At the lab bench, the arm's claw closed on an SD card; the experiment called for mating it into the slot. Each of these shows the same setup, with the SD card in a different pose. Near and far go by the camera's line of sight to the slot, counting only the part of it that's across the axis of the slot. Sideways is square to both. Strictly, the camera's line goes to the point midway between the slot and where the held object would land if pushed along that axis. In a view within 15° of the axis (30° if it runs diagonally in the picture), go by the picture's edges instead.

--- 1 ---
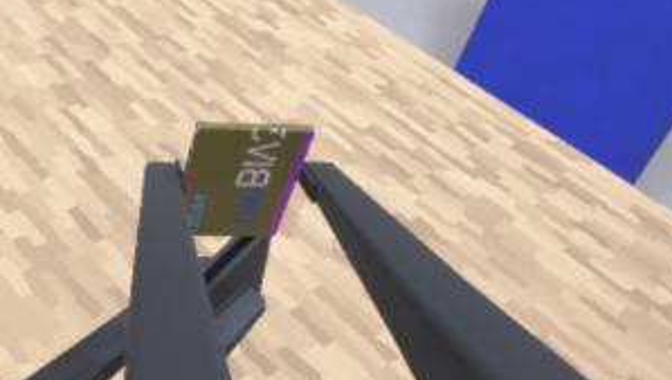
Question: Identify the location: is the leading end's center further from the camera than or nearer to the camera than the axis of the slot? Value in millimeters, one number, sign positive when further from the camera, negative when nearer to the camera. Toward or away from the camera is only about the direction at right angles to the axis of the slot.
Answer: -4.2
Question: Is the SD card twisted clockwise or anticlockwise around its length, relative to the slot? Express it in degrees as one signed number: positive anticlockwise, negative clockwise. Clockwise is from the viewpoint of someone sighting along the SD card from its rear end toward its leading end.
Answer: -40
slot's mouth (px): (230, 253)
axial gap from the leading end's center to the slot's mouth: 13.1 mm

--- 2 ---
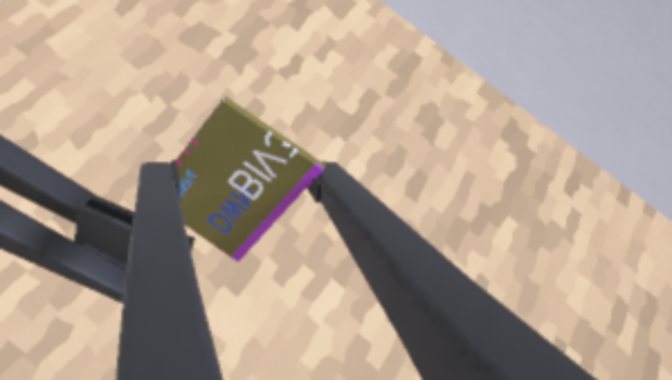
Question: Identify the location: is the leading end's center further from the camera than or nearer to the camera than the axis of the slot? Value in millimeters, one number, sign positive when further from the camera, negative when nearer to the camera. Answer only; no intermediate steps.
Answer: -2.5
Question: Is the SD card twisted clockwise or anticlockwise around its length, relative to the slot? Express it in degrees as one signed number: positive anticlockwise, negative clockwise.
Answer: 0
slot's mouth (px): (136, 222)
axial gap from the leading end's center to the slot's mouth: 6.0 mm

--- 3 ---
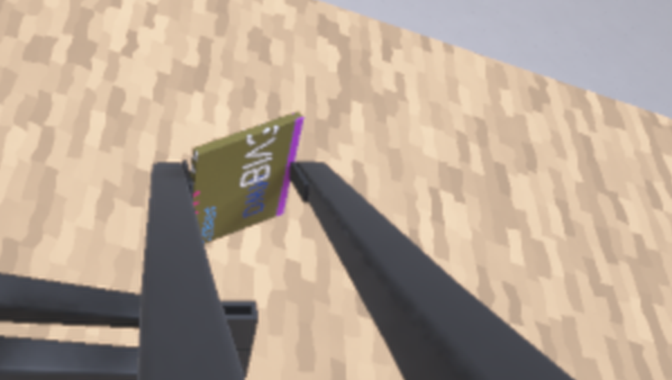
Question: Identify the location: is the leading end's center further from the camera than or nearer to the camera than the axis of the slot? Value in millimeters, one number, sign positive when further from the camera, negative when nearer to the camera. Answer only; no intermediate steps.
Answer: 3.4
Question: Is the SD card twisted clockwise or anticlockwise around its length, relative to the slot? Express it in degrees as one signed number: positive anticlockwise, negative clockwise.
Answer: 24
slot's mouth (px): (201, 309)
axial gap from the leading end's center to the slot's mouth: 29.4 mm

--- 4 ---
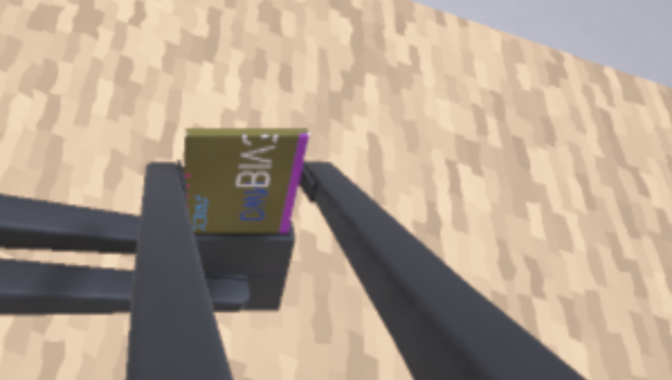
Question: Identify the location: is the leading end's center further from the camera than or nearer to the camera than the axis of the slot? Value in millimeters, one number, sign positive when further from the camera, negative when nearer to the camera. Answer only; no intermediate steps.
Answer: 0.0
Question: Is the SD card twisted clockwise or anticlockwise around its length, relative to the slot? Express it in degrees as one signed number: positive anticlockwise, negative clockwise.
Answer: 0
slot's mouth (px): (232, 230)
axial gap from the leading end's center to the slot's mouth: 0.3 mm

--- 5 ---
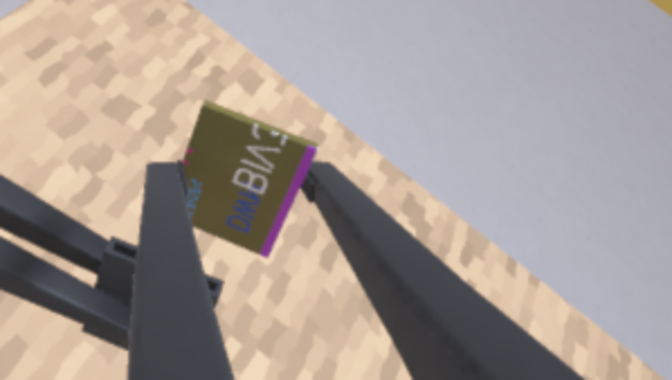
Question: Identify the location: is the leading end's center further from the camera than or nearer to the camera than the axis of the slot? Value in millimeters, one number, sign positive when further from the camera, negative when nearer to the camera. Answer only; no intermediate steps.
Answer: 4.4
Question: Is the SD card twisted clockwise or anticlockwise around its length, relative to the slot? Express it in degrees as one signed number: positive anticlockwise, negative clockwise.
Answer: -2
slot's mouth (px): (164, 266)
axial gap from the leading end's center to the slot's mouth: 10.7 mm

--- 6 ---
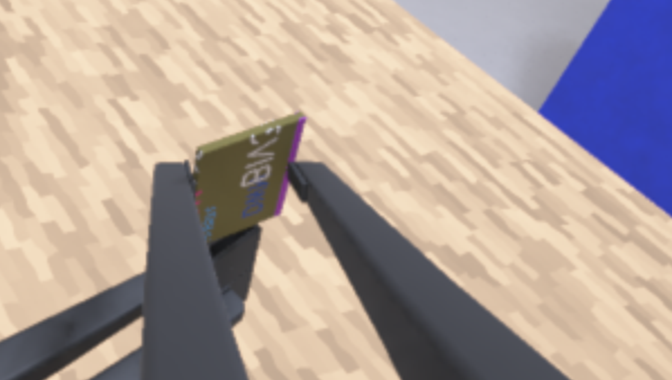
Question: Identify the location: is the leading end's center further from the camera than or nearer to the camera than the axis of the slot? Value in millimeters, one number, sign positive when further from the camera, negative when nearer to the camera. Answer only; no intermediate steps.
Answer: 5.2
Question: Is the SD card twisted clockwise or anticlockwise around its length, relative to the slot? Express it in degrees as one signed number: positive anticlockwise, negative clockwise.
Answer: -14
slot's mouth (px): (211, 251)
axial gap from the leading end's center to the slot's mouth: 2.6 mm

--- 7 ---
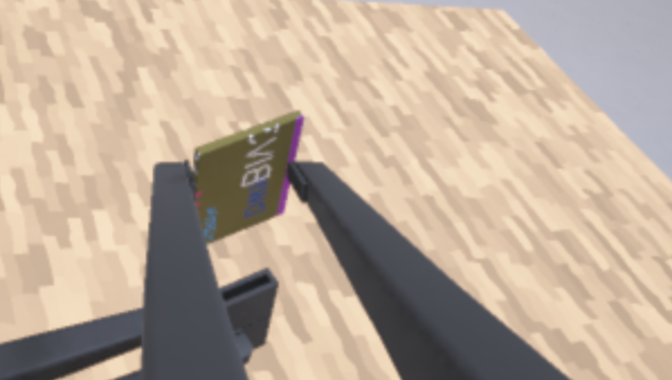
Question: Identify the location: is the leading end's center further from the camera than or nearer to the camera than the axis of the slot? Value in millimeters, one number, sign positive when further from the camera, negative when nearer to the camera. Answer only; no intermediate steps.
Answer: 0.2
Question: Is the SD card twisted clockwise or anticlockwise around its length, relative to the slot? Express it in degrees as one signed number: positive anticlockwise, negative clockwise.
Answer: 0
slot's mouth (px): (225, 295)
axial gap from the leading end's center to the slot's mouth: 26.4 mm

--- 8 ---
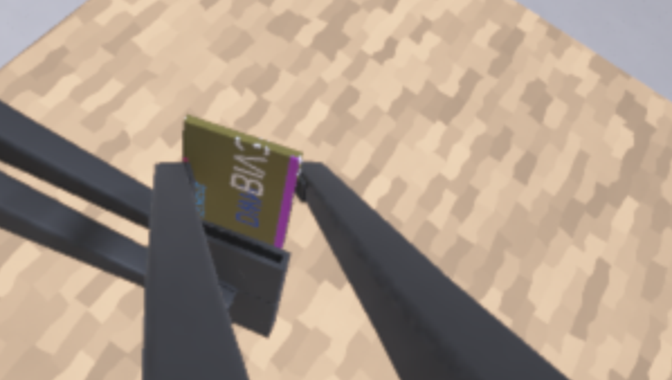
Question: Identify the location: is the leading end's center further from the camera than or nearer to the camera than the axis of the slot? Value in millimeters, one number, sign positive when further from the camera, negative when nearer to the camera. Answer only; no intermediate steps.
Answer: 0.0
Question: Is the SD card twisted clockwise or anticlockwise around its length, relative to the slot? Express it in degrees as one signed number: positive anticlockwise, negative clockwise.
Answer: 1
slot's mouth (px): (229, 238)
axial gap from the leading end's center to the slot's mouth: 4.6 mm
